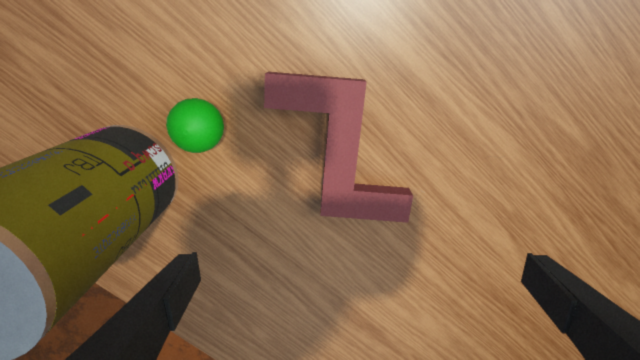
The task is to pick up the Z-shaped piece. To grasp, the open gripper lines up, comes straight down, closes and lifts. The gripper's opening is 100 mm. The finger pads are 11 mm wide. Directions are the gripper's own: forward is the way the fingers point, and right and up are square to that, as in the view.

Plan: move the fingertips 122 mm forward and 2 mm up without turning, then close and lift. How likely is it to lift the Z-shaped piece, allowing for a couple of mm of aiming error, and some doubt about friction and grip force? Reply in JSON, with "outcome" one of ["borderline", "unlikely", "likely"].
{"outcome": "likely"}

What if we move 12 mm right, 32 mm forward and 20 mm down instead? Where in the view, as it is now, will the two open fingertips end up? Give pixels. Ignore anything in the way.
(260, 262) and (504, 263)

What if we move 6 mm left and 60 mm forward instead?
(229, 191) and (445, 190)

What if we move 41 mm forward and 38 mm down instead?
(240, 284) and (460, 285)
